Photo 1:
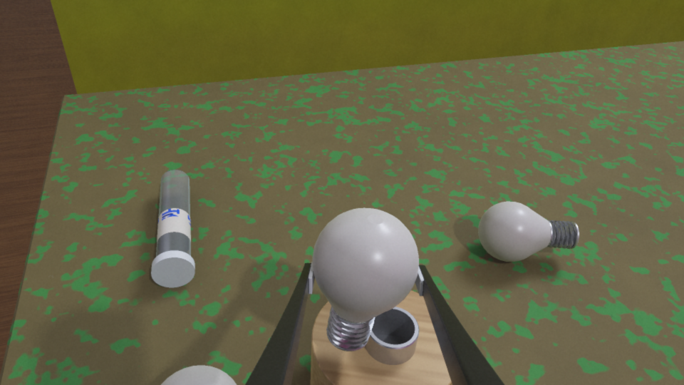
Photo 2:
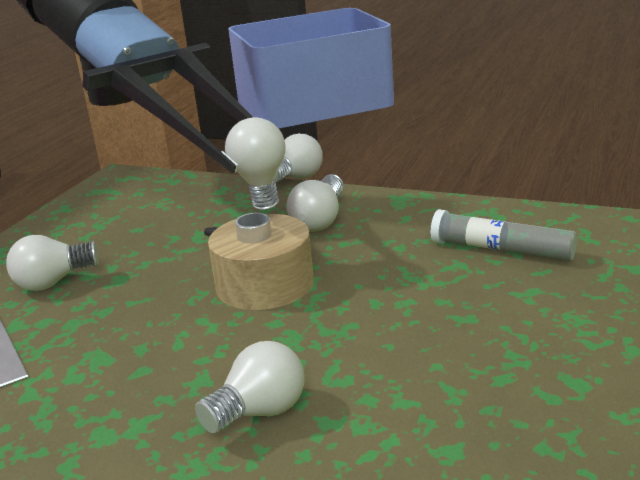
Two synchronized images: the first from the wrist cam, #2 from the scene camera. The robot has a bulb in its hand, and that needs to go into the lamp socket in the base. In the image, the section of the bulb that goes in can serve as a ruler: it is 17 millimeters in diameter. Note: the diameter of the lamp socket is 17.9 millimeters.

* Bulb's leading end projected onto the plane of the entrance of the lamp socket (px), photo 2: (266, 206)
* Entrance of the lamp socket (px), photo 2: (252, 220)
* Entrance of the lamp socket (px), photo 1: (392, 325)
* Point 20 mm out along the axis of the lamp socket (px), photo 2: (248, 189)
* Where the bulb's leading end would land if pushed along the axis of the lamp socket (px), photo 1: (347, 338)
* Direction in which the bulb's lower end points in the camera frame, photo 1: [-0.15, 0.82, 0.55]
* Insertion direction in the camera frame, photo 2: [0.09, 0.89, 0.45]
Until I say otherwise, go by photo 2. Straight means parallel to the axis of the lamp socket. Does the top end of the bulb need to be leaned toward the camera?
No
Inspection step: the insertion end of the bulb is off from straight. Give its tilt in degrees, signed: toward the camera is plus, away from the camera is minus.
-5°
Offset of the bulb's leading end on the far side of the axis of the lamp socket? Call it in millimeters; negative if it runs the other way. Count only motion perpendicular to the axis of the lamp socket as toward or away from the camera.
17.1
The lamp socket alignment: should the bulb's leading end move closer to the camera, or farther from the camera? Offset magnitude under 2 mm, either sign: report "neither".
Closer
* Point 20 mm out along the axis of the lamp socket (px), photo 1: (398, 291)
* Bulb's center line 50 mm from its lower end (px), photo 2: (252, 130)
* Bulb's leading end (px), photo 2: (265, 203)
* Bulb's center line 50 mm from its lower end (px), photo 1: (371, 234)
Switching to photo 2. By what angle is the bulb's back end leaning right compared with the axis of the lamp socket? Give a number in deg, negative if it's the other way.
-3
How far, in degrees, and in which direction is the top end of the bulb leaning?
3° to the left
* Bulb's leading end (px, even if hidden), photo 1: (347, 334)
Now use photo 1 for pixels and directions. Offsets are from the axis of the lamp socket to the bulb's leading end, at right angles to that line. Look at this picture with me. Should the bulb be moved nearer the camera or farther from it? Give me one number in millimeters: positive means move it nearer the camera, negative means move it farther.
-9.8 mm
